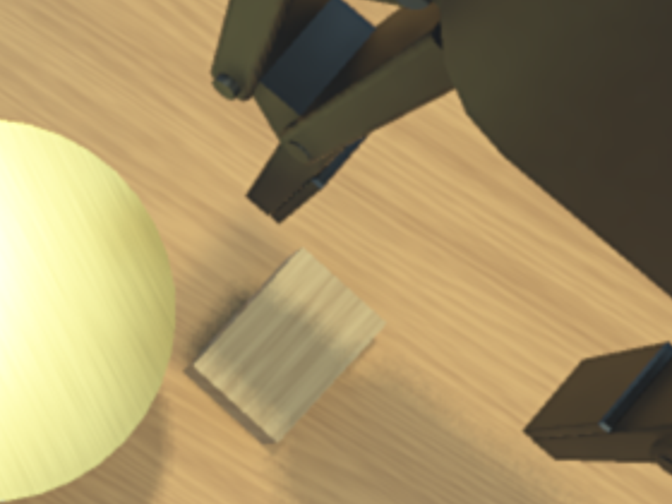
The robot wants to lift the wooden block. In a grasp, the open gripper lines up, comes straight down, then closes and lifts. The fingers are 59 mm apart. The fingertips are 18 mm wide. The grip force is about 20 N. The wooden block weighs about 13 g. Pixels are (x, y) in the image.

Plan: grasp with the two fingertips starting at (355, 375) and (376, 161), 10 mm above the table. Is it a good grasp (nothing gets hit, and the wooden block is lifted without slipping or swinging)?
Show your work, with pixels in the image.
Way in: a finger hits the wooden block at (341, 372).
Answer: No.
